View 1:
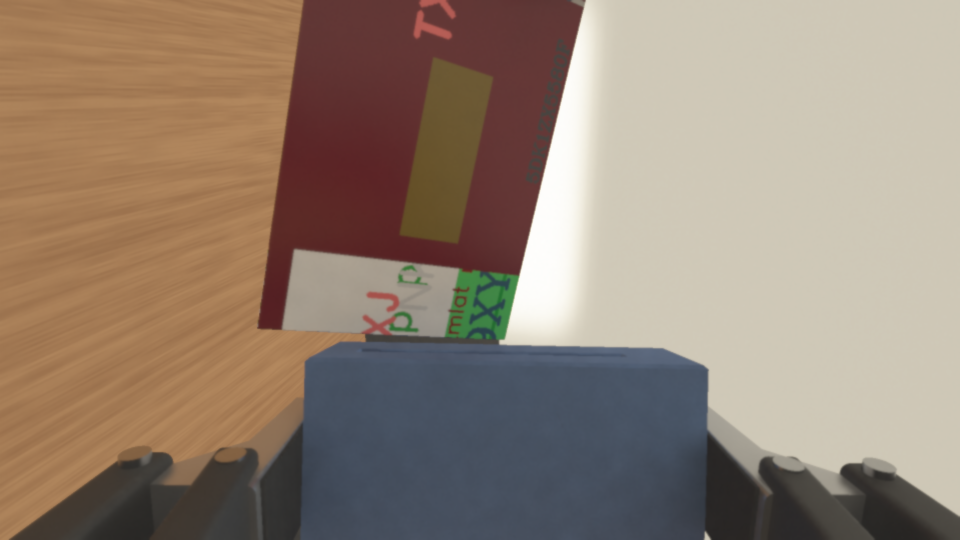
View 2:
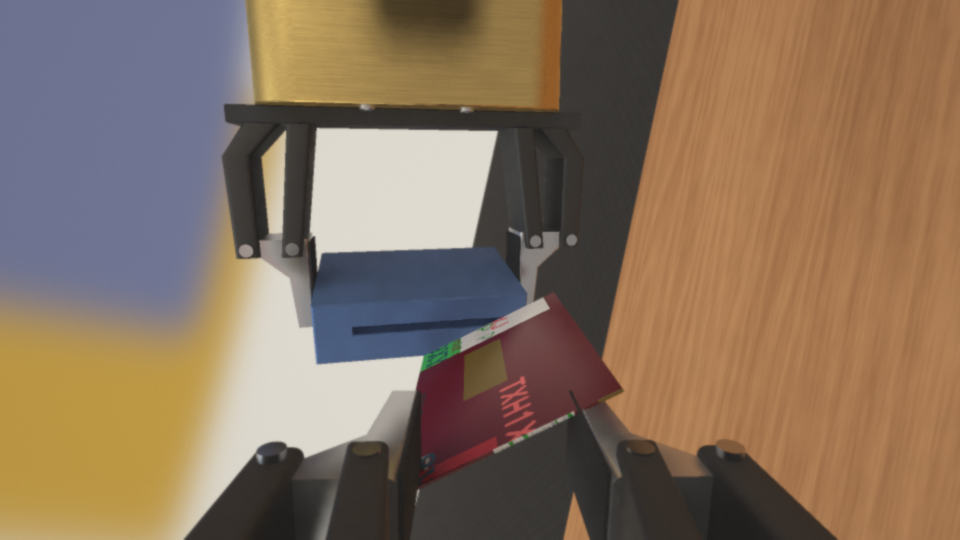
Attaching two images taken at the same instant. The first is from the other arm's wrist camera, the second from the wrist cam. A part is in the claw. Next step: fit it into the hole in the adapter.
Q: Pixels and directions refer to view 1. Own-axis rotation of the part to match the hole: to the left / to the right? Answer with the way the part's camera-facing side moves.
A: left
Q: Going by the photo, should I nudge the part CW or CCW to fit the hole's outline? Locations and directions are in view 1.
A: Nudge it 27° CW.
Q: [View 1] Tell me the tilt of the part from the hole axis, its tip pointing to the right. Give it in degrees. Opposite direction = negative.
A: -10
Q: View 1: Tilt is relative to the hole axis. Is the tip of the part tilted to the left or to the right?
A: The tip is tilted to the left.
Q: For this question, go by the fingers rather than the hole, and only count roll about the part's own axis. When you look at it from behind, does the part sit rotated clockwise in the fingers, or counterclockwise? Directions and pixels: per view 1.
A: counterclockwise
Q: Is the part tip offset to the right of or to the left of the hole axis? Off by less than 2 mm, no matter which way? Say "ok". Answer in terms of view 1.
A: left
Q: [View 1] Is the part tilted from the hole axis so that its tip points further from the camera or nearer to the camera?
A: further
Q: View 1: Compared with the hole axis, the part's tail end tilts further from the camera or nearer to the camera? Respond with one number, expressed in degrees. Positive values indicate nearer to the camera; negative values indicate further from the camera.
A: 12
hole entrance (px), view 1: (492, 352)
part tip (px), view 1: (395, 334)
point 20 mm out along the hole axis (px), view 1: (494, 259)
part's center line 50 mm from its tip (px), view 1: (442, 93)
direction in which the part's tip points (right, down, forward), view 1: [-0.22, 0.96, 0.18]
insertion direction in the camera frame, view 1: [-0.02, 1.00, 0.00]
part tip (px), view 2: (488, 325)
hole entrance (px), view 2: (431, 326)
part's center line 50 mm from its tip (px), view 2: (495, 378)
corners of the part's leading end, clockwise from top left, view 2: (427, 354), (550, 293), (551, 295), (428, 356)
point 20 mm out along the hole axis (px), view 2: (439, 353)
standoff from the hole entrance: 3 mm
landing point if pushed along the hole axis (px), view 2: (486, 321)
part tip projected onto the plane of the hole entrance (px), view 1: (394, 350)
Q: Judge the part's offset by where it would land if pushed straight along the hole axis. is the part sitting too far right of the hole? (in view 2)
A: yes
